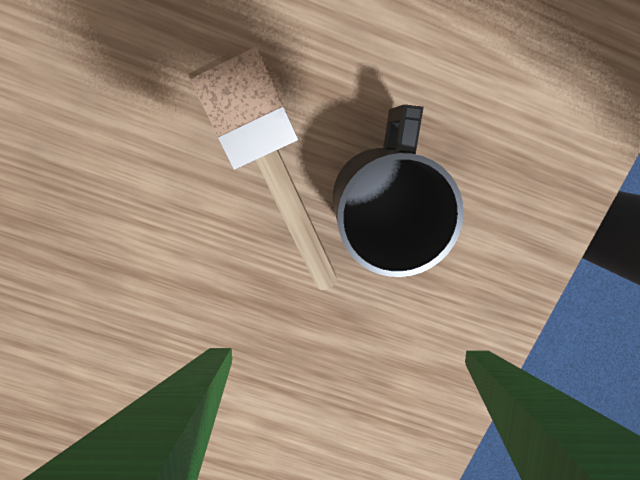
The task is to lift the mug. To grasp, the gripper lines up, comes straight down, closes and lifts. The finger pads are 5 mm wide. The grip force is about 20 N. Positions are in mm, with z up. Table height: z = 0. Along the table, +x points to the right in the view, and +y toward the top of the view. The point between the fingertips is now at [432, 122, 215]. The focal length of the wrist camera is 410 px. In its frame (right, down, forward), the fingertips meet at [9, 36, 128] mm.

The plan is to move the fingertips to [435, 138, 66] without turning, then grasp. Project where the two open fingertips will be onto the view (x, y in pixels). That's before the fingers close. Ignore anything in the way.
[282, 212] and [393, 213]

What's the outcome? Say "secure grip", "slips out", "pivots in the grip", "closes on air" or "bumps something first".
secure grip

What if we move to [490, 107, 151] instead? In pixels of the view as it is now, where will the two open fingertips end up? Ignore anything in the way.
[383, 310] and [537, 311]

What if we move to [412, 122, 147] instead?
[218, 279] and [373, 280]

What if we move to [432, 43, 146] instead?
[267, 419] and [406, 420]

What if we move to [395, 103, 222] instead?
[111, 418] and [348, 420]

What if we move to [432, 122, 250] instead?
[201, 431] and [516, 434]

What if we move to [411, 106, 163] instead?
[211, 325] and [375, 326]

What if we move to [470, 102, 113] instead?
[338, 290] and [467, 292]

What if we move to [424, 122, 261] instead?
[143, 471] and [501, 474]
